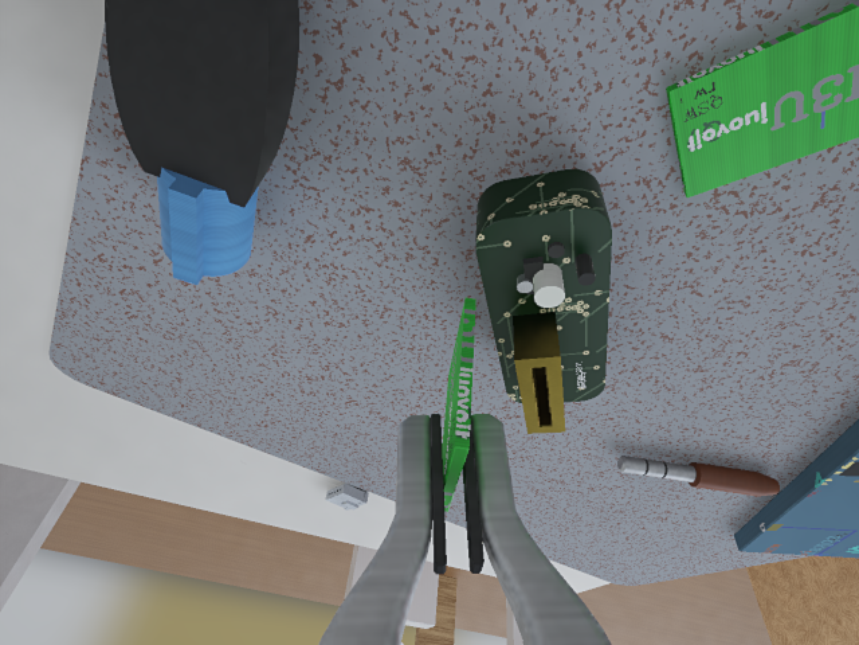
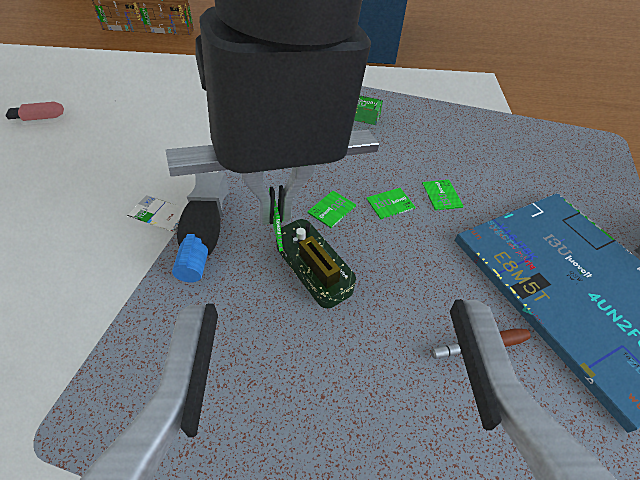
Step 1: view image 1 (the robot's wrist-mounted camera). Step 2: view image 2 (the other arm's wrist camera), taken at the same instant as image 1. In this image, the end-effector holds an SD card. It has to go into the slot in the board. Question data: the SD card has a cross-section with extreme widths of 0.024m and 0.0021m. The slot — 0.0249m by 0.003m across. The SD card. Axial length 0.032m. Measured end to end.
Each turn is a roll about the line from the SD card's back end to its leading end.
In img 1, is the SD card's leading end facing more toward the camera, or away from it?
away

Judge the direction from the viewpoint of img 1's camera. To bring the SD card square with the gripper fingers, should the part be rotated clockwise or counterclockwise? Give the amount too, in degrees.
counterclockwise, 5.6°
